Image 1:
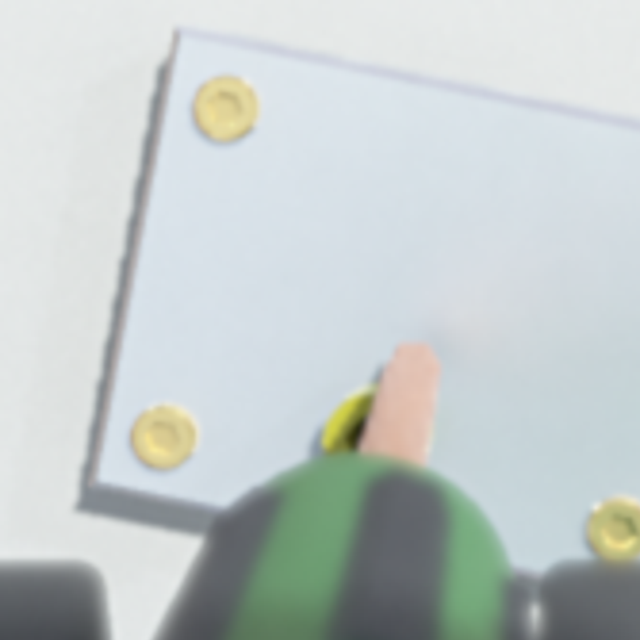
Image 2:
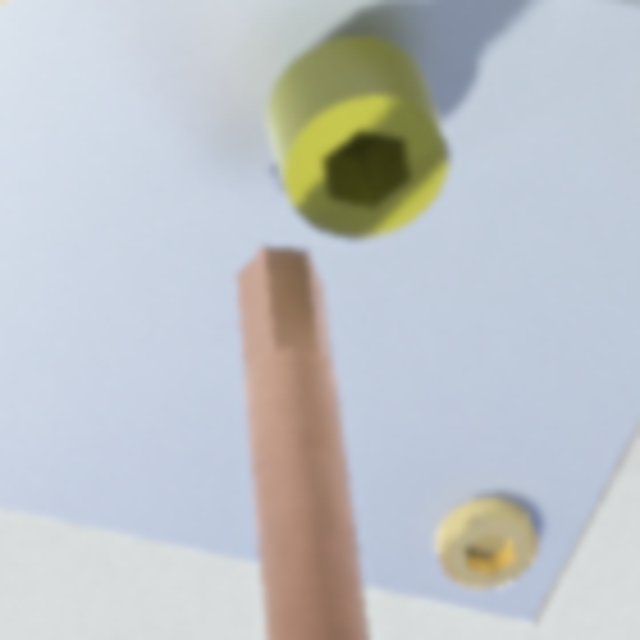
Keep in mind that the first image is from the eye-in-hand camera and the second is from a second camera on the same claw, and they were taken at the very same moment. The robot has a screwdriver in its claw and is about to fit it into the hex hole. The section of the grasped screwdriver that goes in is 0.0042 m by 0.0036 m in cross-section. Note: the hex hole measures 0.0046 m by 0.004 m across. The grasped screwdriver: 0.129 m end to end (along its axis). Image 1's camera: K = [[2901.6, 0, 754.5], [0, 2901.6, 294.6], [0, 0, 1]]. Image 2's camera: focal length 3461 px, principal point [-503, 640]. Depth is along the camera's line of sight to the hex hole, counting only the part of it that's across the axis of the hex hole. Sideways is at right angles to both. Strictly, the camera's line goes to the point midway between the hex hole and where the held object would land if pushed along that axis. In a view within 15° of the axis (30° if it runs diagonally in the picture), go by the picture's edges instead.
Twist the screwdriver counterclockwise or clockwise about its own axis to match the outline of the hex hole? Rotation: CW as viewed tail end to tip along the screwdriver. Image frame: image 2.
clockwise

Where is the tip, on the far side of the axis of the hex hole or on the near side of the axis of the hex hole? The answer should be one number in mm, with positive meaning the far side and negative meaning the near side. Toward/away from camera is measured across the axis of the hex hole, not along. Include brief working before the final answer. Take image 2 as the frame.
Tip at [279, 276], hex hole at [366, 169]
Gap along the axis ≈ 0.3 mm
Pushed straight in, it lands at [278, 273]
Its miss has a component of 75.2 px to the far side
Scale that way ≈ 17.4 px/mm
Offset = 75.2 / 17.4 = 4.3 mm
Answer: 4.3

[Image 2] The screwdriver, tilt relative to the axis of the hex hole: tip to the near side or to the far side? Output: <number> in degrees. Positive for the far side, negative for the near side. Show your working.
Tip at [279, 276]
20 mm back along its center line: [303, 506]
If it were straight, that would be at [340, 516]
The difference has a component of 18.5 px to the near side
At about 17.99 px/mm, that's 18.5 / 17.99 = 1.0 mm
Its tail end leans asin(1.0 / 20) = 3° that way, so its tip points to the far side
Answer: 3

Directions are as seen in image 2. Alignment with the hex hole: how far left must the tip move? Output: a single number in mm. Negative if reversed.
-5.3

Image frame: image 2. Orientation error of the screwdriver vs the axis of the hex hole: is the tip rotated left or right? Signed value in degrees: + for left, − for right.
-4

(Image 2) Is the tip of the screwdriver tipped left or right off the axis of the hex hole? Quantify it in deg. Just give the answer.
4° right
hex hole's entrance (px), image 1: [373, 442]
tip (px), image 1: [413, 365]
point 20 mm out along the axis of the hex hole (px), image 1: [336, 483]
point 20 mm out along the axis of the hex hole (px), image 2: [438, 403]
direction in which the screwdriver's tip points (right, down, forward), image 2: [0.13, -0.59, 0.80]
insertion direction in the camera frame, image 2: [0.04, -0.62, 0.79]
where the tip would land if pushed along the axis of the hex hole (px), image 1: [414, 365]

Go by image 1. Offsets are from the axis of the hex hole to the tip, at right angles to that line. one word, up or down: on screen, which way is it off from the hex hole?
up

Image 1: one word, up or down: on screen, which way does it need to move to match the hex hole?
down
